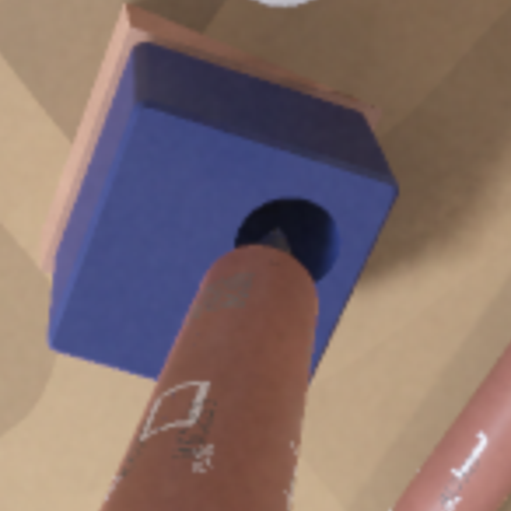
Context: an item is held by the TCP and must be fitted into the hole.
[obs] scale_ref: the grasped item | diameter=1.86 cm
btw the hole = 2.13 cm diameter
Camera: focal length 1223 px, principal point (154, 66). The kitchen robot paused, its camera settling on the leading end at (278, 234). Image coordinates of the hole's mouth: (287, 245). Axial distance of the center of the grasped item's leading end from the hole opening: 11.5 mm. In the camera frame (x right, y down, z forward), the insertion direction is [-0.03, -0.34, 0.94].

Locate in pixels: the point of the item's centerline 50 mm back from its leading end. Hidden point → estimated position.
(252, 323)
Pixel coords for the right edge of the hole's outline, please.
(339, 232)
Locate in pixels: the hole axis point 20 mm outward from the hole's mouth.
(301, 297)
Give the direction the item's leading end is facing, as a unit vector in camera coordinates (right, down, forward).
[0.17, -0.13, 0.98]
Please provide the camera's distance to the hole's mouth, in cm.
24.9 cm
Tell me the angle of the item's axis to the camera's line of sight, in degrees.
16°
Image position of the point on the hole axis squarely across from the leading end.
(295, 274)
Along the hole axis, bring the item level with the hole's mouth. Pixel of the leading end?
(270, 206)
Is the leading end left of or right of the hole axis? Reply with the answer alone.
left
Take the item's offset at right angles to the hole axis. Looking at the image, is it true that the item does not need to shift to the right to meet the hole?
No
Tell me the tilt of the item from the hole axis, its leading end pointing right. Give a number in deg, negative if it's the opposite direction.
+8
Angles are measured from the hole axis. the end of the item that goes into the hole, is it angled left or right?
right
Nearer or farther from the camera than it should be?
nearer
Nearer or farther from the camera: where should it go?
farther
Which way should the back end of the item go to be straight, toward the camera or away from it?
Away from the camera, by 15°.
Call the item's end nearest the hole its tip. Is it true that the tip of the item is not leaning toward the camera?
Yes
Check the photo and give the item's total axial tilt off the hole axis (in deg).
17°
